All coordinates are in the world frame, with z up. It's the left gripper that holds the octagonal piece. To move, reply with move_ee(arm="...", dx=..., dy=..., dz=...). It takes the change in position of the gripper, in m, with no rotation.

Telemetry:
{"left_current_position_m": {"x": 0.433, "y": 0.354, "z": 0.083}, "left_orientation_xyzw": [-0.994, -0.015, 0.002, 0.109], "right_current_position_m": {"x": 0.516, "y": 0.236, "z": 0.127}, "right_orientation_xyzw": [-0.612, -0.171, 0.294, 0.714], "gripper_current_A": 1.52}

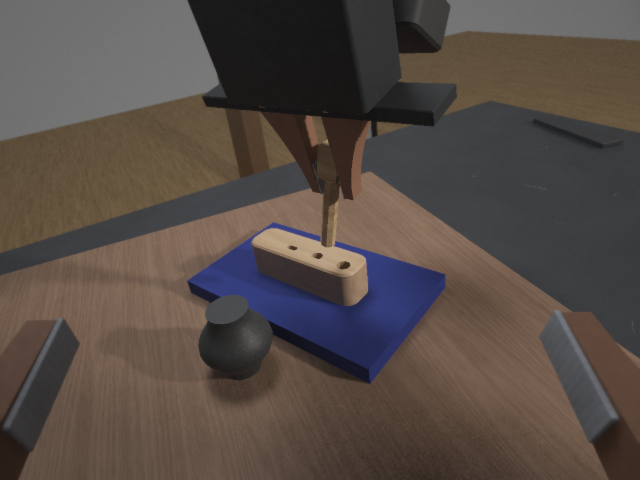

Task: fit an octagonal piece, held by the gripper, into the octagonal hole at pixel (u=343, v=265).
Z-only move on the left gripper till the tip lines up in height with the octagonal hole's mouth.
move_ee(arm="left", dx=0.000, dy=0.000, dz=-0.018)

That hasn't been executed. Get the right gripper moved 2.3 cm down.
move_ee(arm="right", dx=0.000, dy=0.000, dz=-0.023)
